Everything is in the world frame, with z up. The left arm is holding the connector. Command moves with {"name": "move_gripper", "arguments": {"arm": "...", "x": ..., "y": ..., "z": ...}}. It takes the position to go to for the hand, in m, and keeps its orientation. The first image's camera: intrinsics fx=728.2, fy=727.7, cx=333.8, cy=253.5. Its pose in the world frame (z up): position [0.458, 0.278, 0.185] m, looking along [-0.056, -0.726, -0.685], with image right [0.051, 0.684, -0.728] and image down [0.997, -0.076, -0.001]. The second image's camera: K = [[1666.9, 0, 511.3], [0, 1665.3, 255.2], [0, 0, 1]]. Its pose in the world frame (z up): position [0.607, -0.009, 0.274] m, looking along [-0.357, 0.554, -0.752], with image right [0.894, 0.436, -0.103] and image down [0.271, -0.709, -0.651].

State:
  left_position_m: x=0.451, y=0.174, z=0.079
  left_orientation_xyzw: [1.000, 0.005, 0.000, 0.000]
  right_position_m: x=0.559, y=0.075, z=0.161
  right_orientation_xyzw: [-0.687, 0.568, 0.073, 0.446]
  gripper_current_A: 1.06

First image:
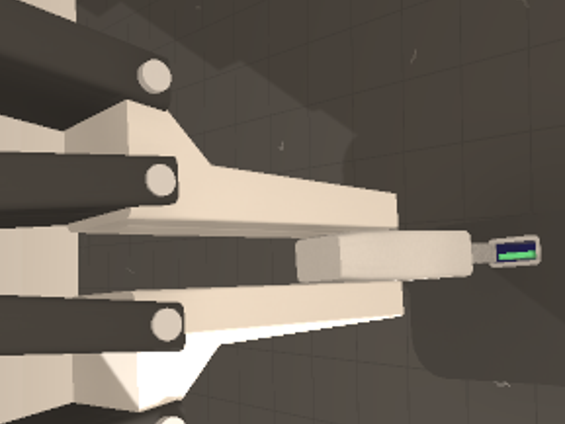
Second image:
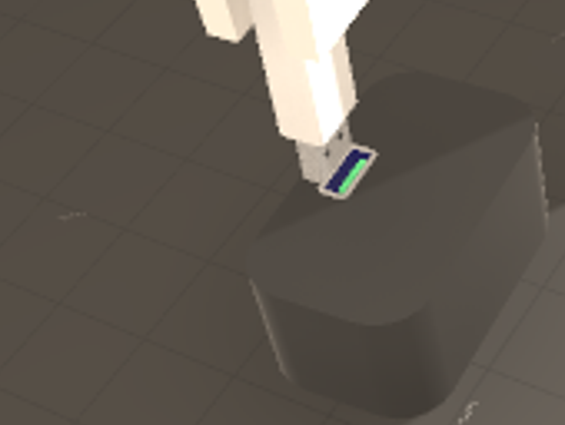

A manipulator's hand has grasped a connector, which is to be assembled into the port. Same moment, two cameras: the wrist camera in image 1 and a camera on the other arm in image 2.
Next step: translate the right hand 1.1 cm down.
{"name": "move_gripper", "arguments": {"arm": "right", "x": 0.559, "y": 0.075, "z": 0.150}}

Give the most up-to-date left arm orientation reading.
[1.000, 0.005, 0.000, 0.000]

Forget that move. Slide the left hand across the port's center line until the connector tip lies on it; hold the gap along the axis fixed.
{"name": "move_gripper", "arguments": {"arm": "left", "x": 0.451, "y": 0.179, "z": 0.079}}
